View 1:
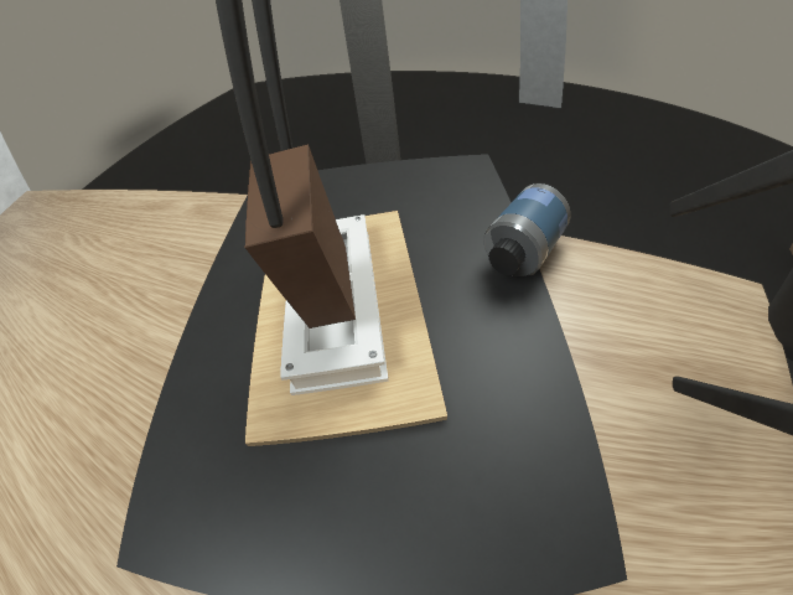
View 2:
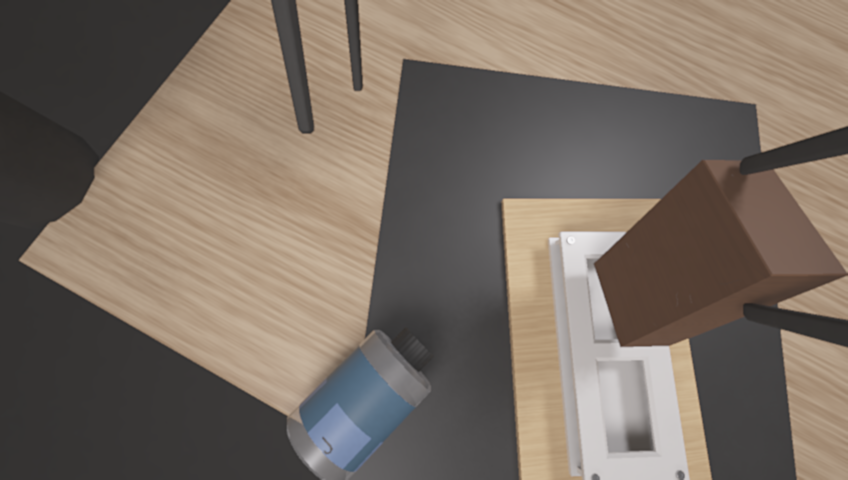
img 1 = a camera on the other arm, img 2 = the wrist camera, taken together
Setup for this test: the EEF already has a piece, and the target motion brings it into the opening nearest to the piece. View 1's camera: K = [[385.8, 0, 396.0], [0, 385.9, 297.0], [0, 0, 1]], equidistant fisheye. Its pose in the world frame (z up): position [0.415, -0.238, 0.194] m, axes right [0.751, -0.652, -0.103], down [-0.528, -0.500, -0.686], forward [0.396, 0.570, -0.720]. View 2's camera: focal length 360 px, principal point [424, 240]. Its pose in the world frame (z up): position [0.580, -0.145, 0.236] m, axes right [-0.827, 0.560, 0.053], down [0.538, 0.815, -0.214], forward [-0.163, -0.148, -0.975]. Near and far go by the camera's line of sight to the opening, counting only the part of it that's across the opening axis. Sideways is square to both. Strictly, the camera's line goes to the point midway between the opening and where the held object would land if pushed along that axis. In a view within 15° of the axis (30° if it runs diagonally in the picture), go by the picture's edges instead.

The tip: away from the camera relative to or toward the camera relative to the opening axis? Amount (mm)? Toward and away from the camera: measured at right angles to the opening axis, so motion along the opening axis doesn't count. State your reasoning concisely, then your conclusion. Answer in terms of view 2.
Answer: View 2: tip at [628, 302], opening at [614, 297]
View 1: tip at [328, 286], opening at [329, 314]
Let g be the gap along the axis, d the offset away from view 2's camera, and s the offset downward in view 2
s ≈ 3.7 mm
In view 2 it looks 6.3 mm out along the axis: 0.51 g + 0.86 d - 0.01 s = 6.3
In view 1 it looks 15.4 mm out along the axis: 0.69 g + 0.12 d + 0.71 s = 15.4
Solving: g = 19.2 mm, d = -4.0 mm
Final answer: 4.0 mm toward
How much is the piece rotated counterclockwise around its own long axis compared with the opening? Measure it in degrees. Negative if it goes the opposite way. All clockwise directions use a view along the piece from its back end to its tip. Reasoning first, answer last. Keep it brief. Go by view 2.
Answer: Across its tip, its midline runs from [615, 264] to [644, 346]
Matched to the opening, that would run from [615, 264] to [643, 346]
So it's rolled about 0°
Final answer: 0
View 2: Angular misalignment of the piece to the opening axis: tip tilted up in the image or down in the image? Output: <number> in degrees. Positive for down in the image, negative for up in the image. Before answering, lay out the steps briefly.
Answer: Tip at [628, 302]
50 mm back along its center line: [695, 259]
If it were straight, that would be at [703, 297]
The difference has a component of 39.0 px up in the image
At about 2.48 px/mm, that's 39.0 / 2.48 = 15.7 mm
Its back end leans asin(15.7 / 50) = 18° that way, so its tip points down in the image
Final answer: +18
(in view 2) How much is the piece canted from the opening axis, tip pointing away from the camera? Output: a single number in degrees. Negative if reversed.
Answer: -3
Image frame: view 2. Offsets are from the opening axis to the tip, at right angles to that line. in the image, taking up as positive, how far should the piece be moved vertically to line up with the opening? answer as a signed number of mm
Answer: +3.7 mm
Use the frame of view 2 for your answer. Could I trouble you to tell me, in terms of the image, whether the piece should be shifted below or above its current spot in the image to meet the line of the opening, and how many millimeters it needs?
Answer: Above, 3.7 mm
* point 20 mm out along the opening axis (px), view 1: [321, 291]
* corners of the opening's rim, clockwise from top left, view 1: [308, 290], [349, 283], [354, 342], [307, 350]
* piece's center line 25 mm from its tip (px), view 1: [316, 265]
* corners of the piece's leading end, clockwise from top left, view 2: [593, 264], [636, 264], [667, 345], [620, 346]
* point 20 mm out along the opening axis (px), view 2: [635, 295]
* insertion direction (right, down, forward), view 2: [-0.05, 0.21, 0.98]
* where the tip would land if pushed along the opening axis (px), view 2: [609, 304]
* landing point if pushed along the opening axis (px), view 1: [335, 308]
